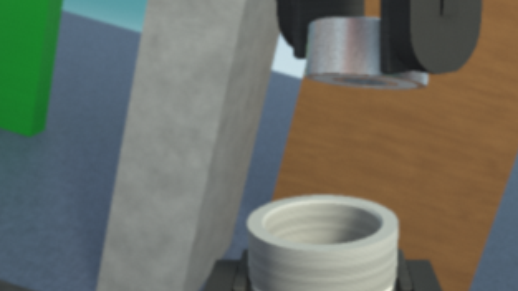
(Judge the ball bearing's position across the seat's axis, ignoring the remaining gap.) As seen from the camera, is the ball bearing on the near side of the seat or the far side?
near
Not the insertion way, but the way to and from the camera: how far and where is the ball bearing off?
2.7 mm too close to the camera
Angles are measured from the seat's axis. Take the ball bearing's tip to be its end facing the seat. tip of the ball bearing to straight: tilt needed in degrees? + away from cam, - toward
+17°
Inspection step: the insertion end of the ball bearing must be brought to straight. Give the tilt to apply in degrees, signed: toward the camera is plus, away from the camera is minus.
-17°
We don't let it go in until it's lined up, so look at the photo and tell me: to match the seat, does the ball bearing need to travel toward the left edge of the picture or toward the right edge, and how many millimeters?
Toward the left edge, 6.7 mm
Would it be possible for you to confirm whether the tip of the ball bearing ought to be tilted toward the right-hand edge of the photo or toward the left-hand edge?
It ought to be tilted toward the right-hand edge.
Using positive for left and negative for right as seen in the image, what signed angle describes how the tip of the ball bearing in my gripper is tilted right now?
4°
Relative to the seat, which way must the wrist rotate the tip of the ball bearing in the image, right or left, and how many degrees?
Right, 4 degrees
